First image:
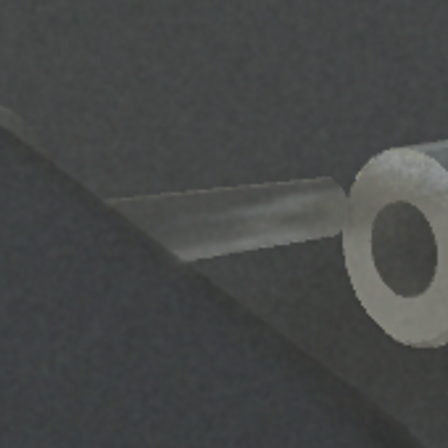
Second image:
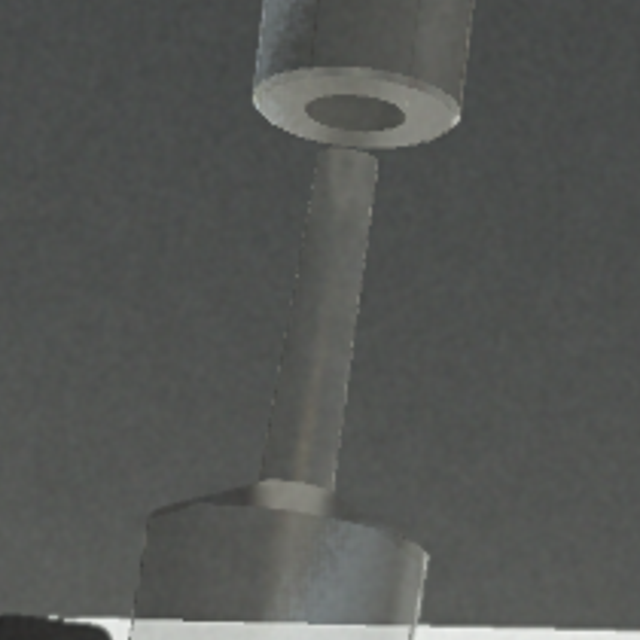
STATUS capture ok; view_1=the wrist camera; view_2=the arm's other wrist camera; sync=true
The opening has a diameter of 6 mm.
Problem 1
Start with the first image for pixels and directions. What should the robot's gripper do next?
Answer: Tilt the held syringe's tail end 2° away from the camera, pivoting on its tip. Shift the held syringe 3 mm down in the image and 6 mm toward the camera. Then guide it straight in.
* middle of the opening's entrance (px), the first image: (403, 249)
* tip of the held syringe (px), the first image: (328, 206)
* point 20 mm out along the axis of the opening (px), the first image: (119, 300)
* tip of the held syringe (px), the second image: (348, 159)
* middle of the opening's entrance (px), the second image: (355, 113)
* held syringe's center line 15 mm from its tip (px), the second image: (310, 394)
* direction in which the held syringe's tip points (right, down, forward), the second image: [0.16, -0.99, 0.03]
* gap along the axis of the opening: 1 mm
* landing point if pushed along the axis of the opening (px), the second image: (349, 151)
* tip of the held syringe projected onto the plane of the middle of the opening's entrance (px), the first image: (335, 205)
